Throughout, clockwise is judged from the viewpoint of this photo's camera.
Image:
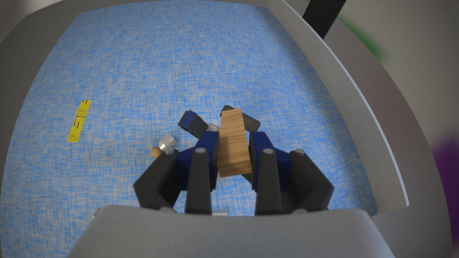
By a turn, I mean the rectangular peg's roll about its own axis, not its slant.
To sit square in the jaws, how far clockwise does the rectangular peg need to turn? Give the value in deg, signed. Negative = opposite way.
11.2
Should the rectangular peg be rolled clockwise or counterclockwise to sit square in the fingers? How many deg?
Clockwise, 11.2°
